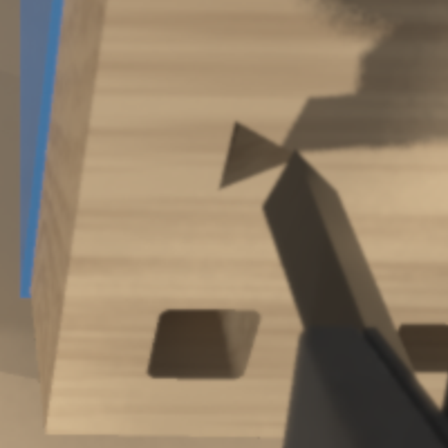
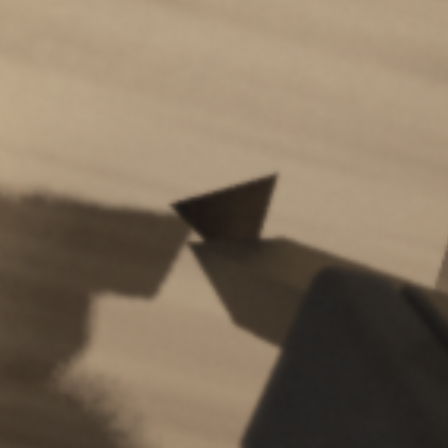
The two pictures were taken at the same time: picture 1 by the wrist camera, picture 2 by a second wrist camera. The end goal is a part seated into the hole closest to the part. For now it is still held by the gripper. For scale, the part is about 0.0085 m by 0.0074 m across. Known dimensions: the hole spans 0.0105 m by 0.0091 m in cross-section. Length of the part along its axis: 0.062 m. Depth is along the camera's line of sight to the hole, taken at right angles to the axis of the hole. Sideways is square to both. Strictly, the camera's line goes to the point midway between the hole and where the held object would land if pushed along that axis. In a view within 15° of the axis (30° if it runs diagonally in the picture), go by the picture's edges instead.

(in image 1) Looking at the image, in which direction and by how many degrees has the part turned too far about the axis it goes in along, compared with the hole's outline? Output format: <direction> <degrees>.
clockwise 13
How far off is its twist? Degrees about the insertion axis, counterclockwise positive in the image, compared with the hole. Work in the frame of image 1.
-13
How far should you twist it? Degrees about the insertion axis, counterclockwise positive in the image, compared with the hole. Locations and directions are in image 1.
+13
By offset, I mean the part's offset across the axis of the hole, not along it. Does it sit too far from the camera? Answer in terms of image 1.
No.
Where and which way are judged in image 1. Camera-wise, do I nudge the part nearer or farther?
farther
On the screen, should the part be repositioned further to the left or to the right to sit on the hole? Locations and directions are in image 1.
It should be repositioned further to the left.
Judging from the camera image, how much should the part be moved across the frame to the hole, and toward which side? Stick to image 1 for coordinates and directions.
4 mm toward the left
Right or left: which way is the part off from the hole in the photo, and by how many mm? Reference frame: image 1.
Right, 4 mm
